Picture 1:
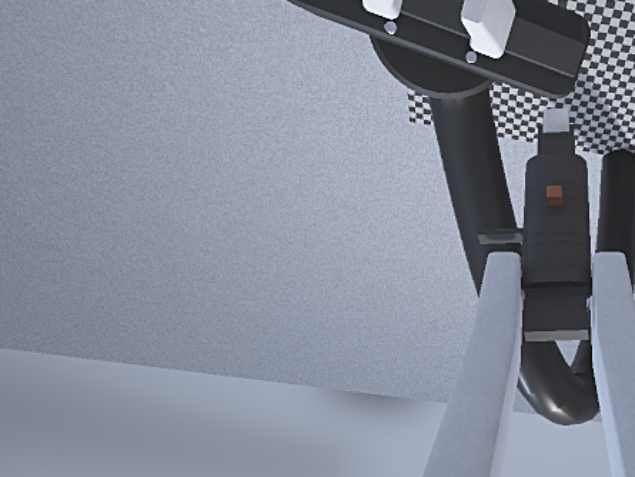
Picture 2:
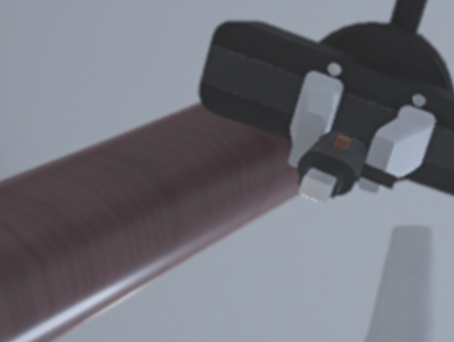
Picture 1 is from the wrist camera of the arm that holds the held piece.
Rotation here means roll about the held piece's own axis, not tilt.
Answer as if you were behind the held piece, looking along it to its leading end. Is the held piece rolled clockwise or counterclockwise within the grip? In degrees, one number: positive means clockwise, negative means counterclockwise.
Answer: -4

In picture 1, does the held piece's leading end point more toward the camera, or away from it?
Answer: Away

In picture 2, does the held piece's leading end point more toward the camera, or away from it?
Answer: Toward
